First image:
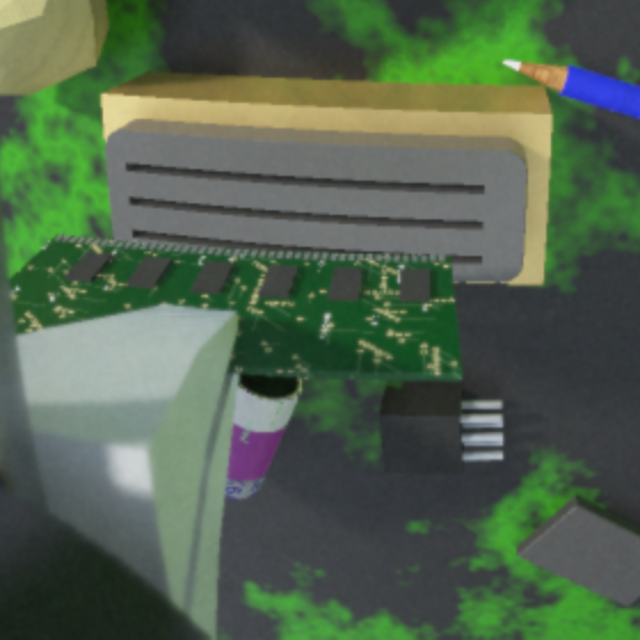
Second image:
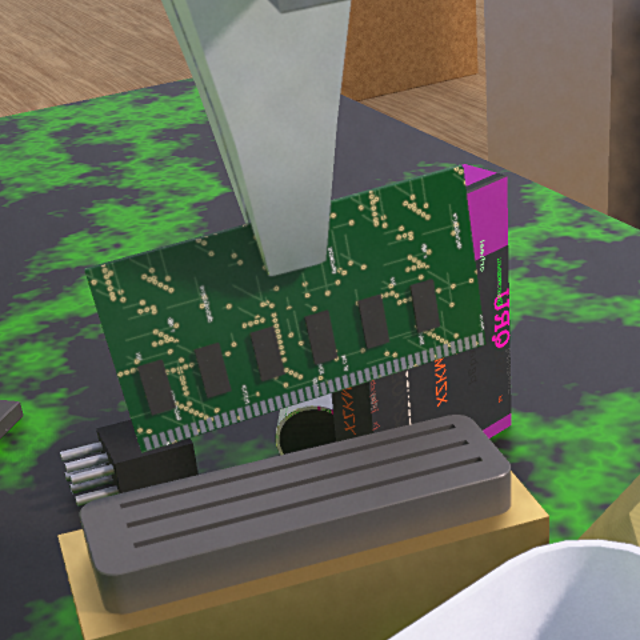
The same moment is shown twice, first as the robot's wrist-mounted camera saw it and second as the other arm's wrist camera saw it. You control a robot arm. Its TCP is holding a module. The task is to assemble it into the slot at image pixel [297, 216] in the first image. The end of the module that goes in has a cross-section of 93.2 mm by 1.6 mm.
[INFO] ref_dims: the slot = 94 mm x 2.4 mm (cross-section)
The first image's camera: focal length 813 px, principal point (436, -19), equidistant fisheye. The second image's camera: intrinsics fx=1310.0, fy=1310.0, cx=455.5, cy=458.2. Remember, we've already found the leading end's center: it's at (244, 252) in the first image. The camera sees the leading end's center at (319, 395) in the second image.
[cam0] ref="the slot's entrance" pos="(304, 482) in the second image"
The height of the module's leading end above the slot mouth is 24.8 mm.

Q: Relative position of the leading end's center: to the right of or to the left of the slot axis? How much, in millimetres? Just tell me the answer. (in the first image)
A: left, 6 mm
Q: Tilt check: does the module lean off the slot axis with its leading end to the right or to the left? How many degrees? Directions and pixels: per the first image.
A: left, 5°
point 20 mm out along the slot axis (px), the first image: (277, 247)
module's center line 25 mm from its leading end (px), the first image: (220, 301)
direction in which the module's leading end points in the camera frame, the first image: [-0.02, -0.09, 1.00]
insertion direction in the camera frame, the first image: [0.07, -0.09, 0.99]
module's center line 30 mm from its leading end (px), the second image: (296, 291)
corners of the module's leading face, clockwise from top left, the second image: (150, 447), (475, 345), (477, 347), (151, 450)
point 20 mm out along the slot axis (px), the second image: (296, 416)
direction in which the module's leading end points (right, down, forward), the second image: [0.12, 0.82, 0.56]
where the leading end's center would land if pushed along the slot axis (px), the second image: (327, 476)
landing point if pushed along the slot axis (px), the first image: (272, 213)
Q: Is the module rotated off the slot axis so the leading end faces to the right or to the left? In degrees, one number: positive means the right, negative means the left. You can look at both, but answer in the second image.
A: 5
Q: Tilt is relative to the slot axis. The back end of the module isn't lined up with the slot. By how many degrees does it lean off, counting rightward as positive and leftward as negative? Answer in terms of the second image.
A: -5°
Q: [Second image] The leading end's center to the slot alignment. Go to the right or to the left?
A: left
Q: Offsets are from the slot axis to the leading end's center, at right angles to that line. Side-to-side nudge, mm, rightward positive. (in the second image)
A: -6 mm
